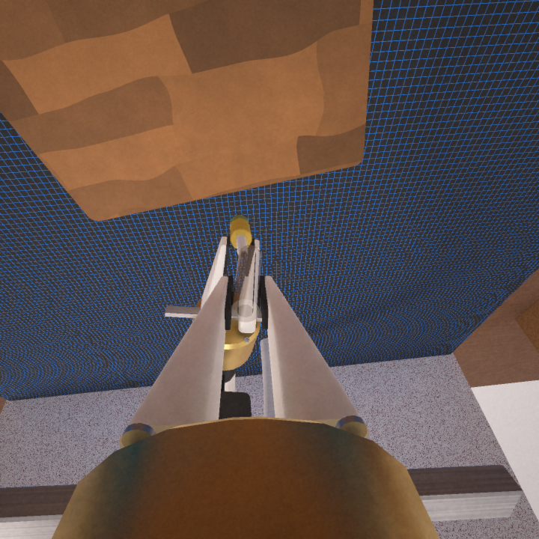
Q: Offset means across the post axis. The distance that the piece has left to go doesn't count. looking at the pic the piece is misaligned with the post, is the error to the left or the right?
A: to the right
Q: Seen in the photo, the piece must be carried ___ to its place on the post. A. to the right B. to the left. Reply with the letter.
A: B
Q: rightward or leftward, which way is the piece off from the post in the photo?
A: rightward
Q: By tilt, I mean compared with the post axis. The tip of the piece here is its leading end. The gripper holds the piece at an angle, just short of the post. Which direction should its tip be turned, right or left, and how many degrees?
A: Left, 7 degrees
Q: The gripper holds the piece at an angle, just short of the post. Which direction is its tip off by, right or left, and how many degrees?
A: Right, 7 degrees
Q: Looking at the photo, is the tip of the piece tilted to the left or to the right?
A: To the right.
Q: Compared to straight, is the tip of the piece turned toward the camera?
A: Yes
